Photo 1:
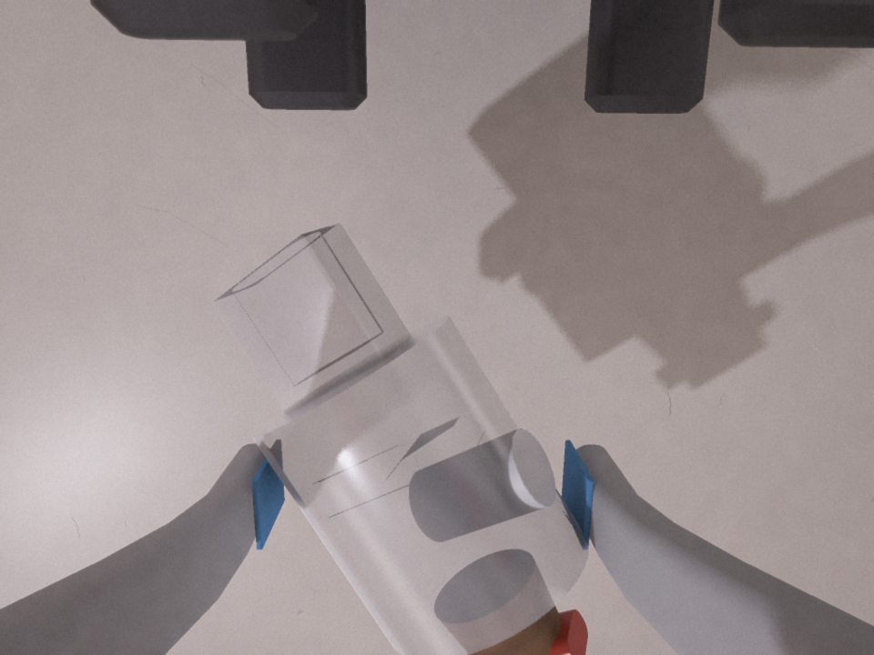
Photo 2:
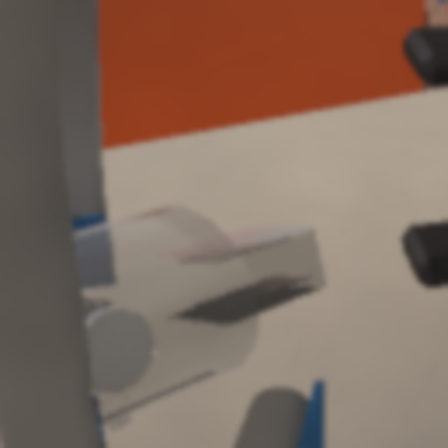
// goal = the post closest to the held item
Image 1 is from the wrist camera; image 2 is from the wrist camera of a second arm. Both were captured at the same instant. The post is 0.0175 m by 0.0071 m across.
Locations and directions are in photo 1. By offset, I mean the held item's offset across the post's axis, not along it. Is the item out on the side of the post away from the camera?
Yes
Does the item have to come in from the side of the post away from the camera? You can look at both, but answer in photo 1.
Yes
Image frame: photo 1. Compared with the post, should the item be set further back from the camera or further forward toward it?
Further forward
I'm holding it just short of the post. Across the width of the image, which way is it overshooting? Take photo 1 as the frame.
To the left.
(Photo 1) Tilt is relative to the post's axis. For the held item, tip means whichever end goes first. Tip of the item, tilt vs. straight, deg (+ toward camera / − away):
-15°
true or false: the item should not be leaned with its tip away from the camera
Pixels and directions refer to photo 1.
true
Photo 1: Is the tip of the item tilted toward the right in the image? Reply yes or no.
no
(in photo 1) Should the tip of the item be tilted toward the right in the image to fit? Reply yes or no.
yes
